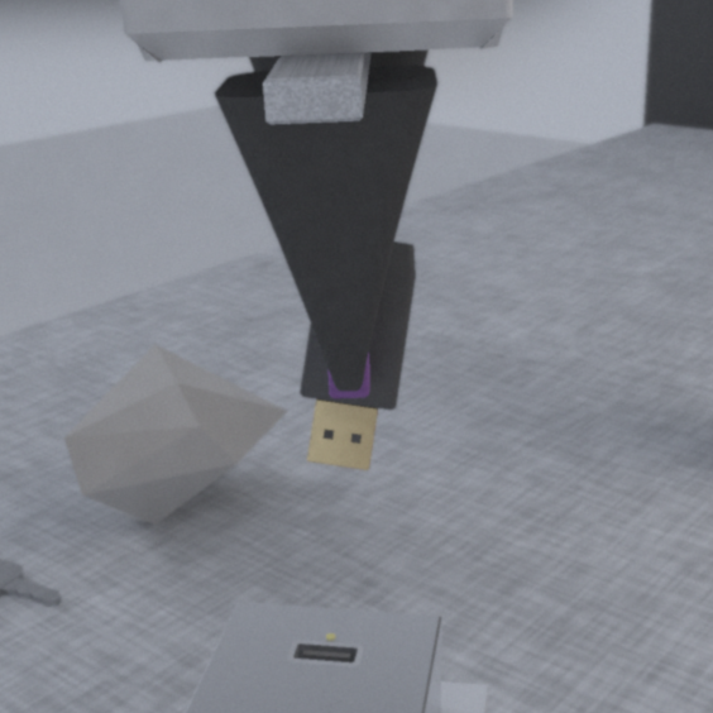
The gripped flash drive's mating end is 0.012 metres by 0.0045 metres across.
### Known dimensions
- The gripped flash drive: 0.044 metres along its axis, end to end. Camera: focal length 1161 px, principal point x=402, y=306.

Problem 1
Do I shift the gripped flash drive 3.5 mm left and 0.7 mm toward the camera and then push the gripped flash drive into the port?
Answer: Not yet. Swing the gripped flash drive's top 10° left and 21° toward the camera, pivoting on its tip. Turn it 8° clockwise, as seen from its top. Then make that move, and guide it straight in.
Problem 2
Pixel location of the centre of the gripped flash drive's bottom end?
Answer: x=338, y=465
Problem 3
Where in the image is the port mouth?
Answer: x=325, y=653
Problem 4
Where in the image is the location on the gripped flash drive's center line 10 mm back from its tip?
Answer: x=346, y=413
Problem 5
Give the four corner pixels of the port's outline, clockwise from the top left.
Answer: x=298, y=643, x=358, y=648, x=354, y=663, x=292, y=658
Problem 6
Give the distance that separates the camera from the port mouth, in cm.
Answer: 24.6 cm
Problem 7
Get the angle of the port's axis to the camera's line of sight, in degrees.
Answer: 54°
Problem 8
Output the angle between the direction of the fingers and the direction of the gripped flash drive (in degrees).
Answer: 25°
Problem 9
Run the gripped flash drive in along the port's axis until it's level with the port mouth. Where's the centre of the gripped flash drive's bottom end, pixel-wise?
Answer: x=342, y=650
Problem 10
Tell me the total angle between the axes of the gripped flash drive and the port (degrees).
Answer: 23°
